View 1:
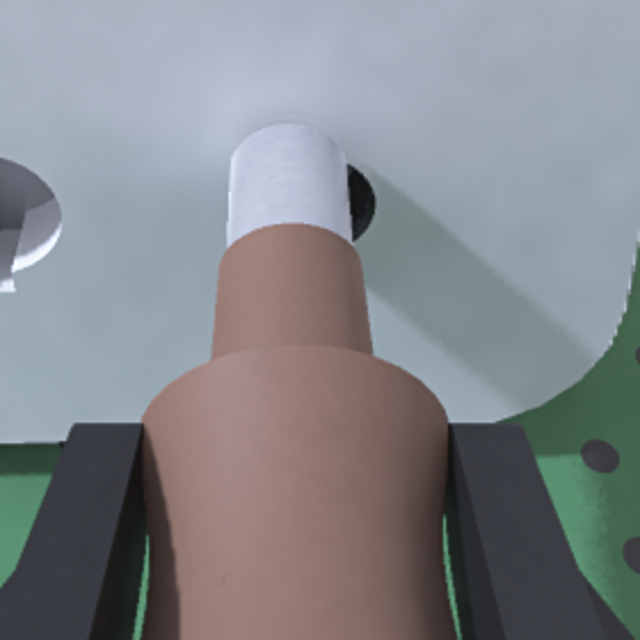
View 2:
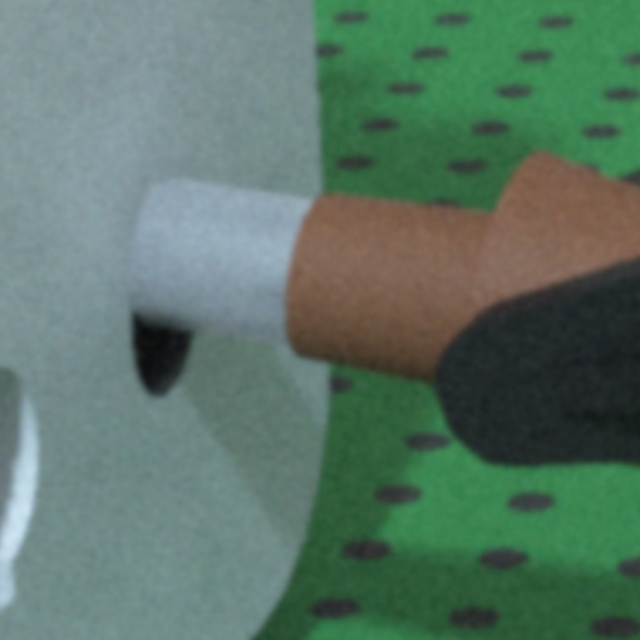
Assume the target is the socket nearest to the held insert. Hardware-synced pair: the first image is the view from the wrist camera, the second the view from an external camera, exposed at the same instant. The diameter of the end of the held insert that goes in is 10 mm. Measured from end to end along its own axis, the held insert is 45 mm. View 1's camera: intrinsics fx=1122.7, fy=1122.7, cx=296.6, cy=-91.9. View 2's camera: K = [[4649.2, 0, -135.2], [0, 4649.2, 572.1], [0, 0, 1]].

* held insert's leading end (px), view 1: [288, 164]
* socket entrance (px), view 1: [309, 207]
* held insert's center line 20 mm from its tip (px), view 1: [292, 368]
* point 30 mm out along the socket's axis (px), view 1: [329, 532]
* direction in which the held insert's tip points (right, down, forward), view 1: [-0.02, -0.53, 0.85]
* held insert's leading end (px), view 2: [155, 250]
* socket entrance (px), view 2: [165, 312]
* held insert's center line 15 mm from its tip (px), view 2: [363, 283]
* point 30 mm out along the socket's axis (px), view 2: [586, 352]
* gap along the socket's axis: 0 mm
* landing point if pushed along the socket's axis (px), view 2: [150, 249]
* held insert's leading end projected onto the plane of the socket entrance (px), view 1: [288, 161]
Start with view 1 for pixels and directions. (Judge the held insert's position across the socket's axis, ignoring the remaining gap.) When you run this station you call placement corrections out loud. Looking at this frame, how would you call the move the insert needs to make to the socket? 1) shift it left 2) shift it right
2
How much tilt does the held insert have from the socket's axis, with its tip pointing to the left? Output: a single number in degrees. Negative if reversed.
-0.9
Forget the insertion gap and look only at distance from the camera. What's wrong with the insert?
Too close to the camera.
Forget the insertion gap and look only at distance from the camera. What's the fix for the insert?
Move it away from the camera.
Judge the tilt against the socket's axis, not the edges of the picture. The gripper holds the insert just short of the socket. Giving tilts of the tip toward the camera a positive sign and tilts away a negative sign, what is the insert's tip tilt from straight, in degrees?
+3.8°
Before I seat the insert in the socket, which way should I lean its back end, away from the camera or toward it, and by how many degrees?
Toward the camera, by 3.8 degrees.
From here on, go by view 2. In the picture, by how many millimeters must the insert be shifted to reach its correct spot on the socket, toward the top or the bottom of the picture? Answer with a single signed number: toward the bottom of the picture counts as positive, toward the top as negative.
+4 mm
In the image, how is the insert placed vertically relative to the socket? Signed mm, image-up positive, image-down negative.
+4 mm
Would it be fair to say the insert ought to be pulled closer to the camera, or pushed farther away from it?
pushed
